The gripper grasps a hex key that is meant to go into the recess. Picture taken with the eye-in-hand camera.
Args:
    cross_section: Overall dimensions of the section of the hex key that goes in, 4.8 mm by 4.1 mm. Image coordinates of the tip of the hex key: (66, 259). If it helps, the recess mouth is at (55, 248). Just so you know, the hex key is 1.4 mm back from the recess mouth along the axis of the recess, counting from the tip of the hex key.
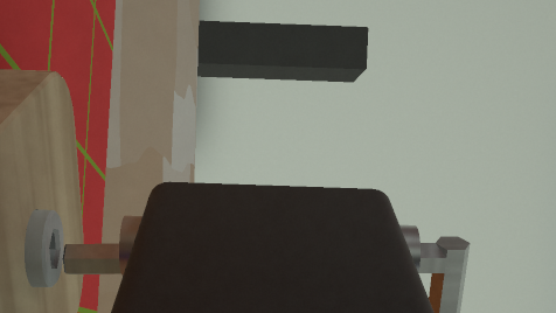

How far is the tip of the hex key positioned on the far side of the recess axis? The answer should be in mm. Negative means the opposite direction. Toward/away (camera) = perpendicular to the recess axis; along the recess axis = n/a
0.8
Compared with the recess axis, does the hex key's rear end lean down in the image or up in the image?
Up
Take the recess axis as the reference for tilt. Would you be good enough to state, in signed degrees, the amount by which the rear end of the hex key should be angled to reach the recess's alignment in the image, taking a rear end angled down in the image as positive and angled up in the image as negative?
+2.0°
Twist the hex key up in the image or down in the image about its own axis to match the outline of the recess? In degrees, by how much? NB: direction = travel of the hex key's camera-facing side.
0.0°
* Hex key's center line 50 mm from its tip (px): (428, 258)
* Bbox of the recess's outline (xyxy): [50, 232, 59, 264]
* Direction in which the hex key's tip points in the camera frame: [-1.00, 0.00, 0.00]
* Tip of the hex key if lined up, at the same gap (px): (65, 249)
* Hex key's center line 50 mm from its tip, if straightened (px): (427, 271)
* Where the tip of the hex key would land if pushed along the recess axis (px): (56, 258)
